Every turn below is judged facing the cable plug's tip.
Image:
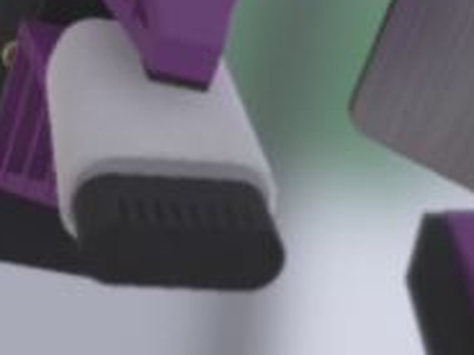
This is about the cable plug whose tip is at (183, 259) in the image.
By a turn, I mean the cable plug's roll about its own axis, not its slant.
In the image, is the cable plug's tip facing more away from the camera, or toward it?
toward
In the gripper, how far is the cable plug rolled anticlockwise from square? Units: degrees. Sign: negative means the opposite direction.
9
